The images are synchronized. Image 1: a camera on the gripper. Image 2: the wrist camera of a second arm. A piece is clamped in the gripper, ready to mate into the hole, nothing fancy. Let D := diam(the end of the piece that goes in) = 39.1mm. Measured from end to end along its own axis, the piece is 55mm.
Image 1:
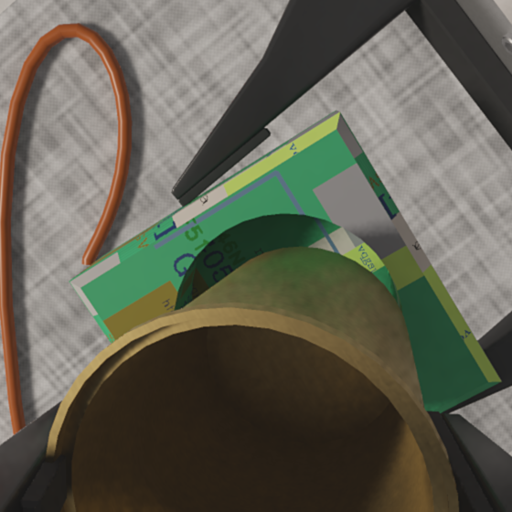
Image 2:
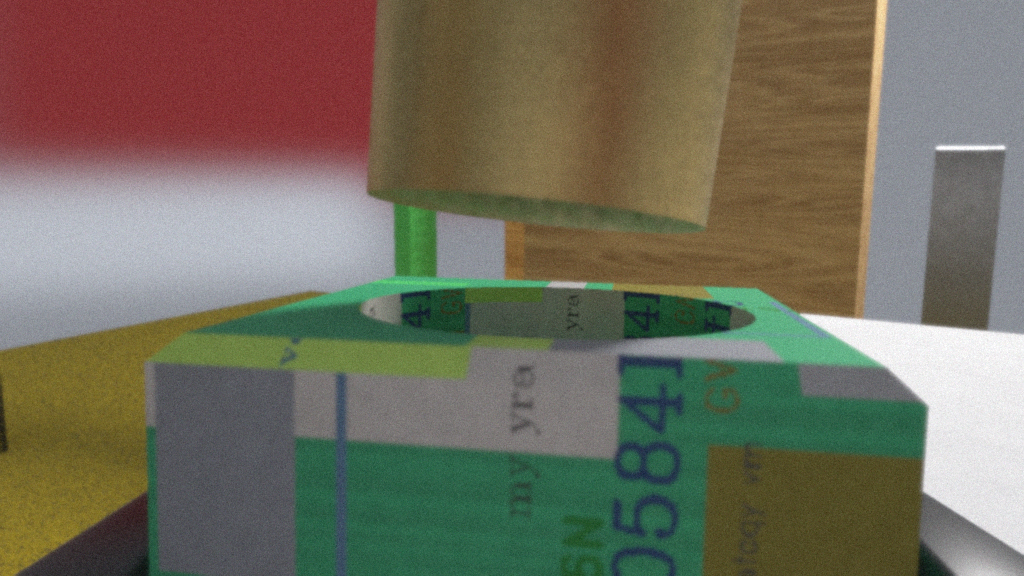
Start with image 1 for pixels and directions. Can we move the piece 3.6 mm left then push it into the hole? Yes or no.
No. Tilt the piece's rear end 7° right, pivoting on its leading end. Then make that move, and push it straight in.
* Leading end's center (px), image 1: x=303, y=348
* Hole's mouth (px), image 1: x=286, y=326
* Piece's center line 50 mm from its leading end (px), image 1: x=248, y=488
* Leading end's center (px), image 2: x=535, y=213
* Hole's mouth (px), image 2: x=554, y=306
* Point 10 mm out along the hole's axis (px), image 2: x=556, y=224
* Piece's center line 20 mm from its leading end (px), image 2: x=553, y=43
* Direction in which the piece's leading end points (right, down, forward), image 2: [-0.11, 0.99, 0.01]
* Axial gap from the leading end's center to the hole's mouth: 11.2 mm
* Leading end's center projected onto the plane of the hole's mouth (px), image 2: x=532, y=308
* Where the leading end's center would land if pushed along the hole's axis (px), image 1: x=304, y=329
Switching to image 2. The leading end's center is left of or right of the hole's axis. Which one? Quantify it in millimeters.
Left, 2.6 mm
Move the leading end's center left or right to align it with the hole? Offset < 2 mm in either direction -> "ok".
Right
